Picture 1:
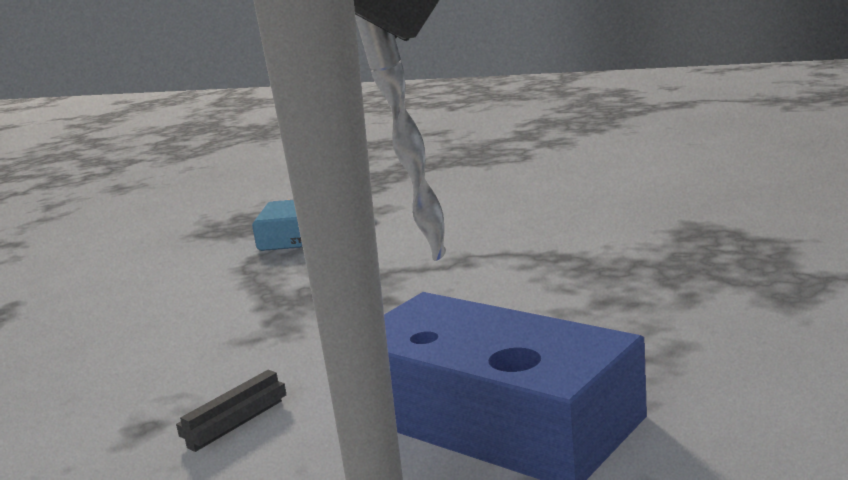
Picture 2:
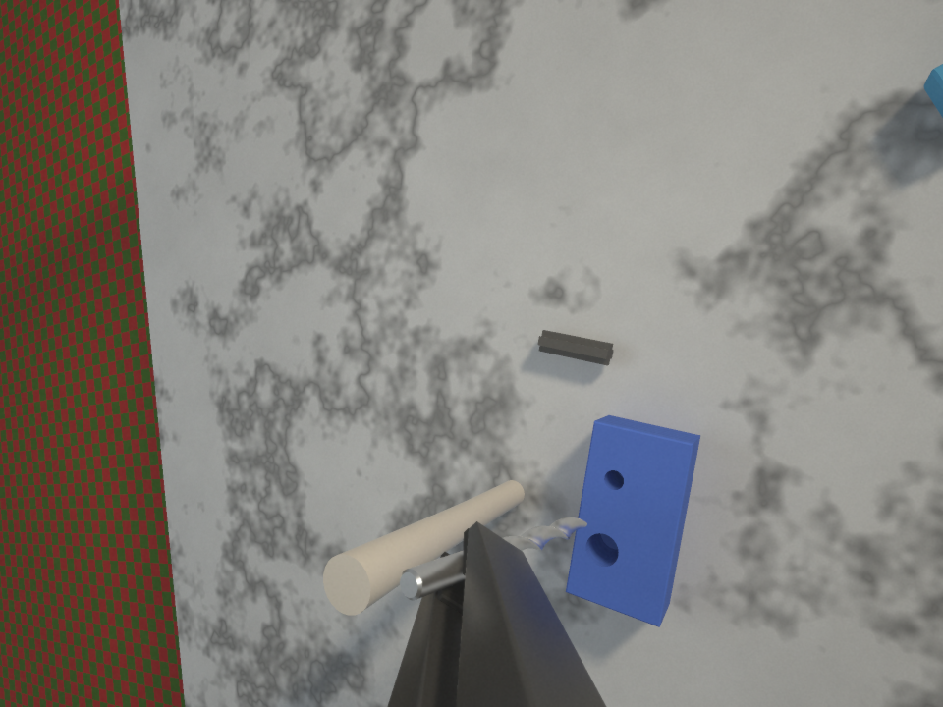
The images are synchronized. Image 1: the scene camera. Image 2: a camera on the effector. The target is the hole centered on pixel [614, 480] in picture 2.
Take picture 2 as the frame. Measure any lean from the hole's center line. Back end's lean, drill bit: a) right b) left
b
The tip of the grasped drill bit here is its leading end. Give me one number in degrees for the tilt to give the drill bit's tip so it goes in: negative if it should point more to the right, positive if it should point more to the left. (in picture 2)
+9°
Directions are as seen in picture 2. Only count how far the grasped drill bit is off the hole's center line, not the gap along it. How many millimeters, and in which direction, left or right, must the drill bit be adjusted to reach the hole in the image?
6.1 mm, right
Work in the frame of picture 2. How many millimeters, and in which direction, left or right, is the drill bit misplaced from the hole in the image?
6.1 mm, left
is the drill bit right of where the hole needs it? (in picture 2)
no
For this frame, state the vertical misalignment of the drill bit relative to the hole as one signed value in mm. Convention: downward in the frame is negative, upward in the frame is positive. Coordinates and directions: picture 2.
-11.0 mm
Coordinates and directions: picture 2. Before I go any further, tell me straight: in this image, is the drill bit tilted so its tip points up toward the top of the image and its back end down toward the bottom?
No
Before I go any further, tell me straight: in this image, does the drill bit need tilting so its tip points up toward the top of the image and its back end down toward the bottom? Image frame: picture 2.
Yes
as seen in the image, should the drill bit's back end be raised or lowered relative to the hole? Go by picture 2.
it should be lowered.
